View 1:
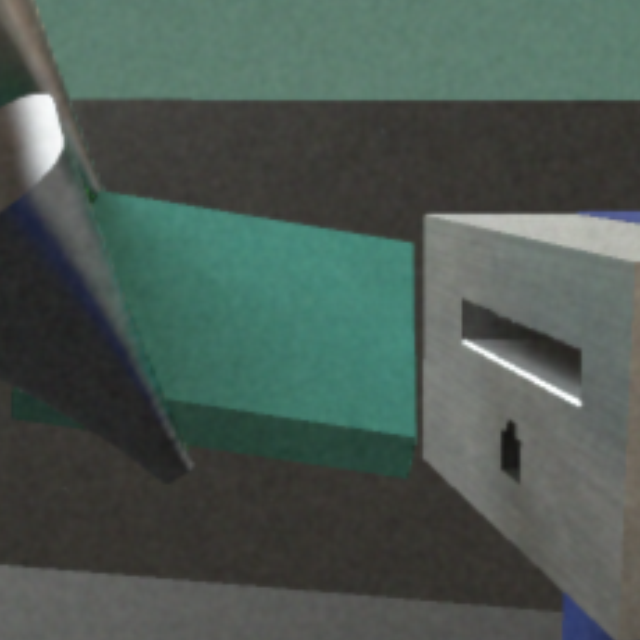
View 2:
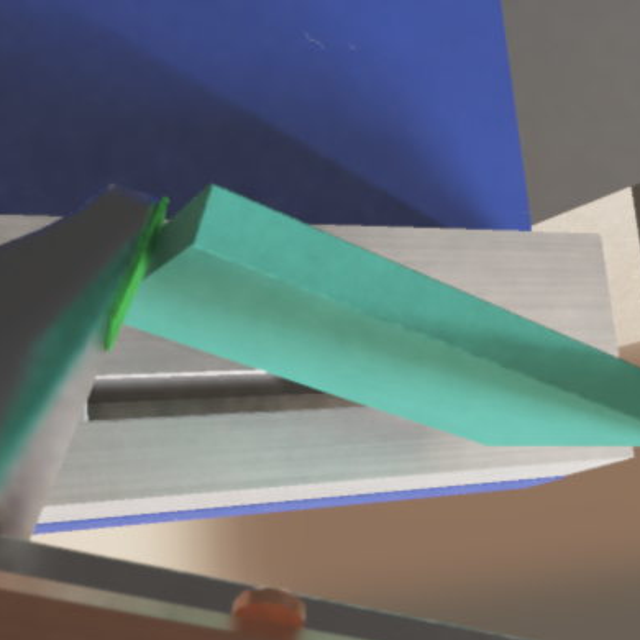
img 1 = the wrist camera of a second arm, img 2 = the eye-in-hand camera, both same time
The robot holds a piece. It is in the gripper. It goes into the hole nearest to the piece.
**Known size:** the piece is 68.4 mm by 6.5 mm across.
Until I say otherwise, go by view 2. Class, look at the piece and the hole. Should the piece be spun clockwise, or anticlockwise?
anticlockwise
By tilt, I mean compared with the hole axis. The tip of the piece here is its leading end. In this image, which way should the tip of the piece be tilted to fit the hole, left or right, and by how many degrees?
Right, 9 degrees
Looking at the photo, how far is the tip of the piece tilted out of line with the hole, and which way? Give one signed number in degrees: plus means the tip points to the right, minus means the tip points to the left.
-9°
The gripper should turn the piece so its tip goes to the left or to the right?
So the tip goes to the right.
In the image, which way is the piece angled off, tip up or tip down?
Tip up
